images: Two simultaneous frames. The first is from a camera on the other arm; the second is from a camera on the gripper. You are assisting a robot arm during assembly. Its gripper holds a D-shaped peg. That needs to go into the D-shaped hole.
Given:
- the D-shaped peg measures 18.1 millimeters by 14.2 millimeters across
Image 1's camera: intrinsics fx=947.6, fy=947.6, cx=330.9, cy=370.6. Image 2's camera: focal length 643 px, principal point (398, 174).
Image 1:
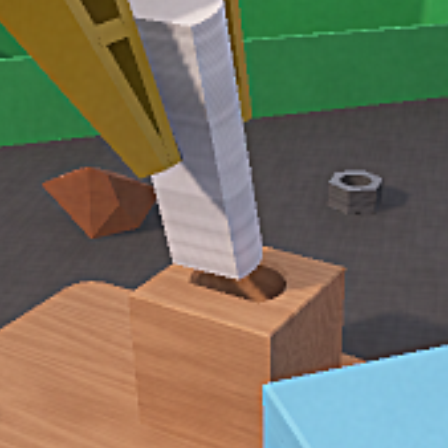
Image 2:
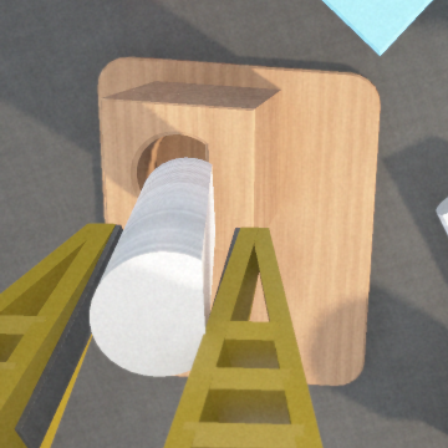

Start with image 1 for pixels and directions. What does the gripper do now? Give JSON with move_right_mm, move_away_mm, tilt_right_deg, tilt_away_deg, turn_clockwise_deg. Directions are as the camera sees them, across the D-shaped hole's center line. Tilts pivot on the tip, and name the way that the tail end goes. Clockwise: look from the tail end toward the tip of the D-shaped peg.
{"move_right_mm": 4.3, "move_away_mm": 2.0, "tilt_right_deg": 7, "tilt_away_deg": 12, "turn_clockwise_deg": 2}
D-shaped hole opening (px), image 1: (240, 279)
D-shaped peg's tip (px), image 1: (217, 255)
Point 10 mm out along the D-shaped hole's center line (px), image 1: (239, 235)
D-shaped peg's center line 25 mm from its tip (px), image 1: (196, 148)
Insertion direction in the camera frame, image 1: [-0.04, 0.83, 0.55]
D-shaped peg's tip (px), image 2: (187, 199)
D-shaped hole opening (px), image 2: (178, 178)
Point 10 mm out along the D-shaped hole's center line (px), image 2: (162, 191)
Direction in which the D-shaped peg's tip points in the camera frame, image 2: [-0.24, -0.26, 0.93]
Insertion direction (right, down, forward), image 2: [0.00, -0.26, 0.97]
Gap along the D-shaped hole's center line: 7 mm
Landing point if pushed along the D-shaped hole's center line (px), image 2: (197, 190)
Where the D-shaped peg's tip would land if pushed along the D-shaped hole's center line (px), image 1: (219, 284)
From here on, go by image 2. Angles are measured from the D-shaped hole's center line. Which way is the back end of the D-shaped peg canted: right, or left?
It's canted right.
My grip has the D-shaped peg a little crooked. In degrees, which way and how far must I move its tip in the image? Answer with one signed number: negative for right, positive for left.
-14°
